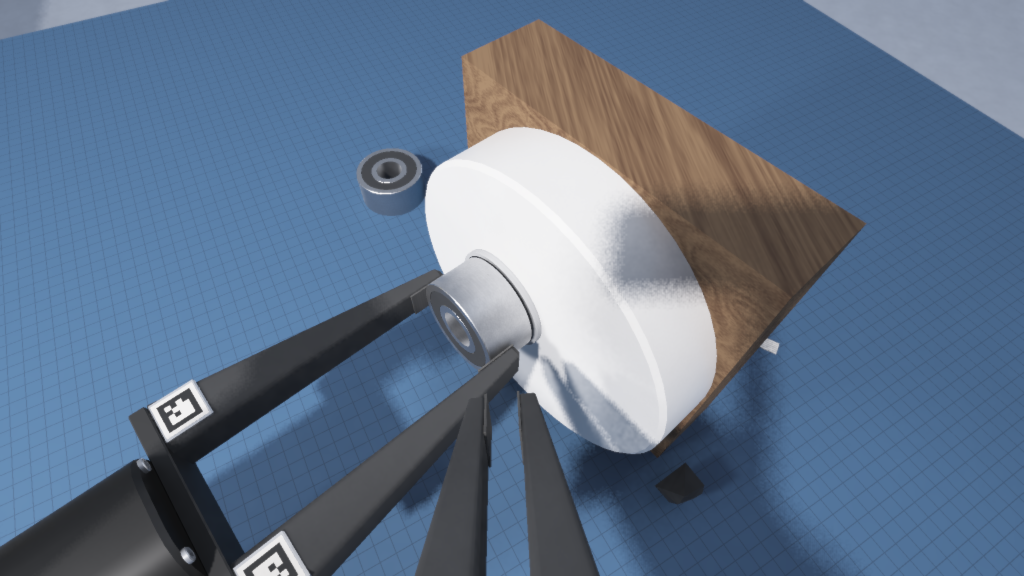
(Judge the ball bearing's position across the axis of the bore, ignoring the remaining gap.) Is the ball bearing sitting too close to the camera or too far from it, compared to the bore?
Too close

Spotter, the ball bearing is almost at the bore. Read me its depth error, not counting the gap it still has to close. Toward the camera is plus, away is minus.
+3.8 mm
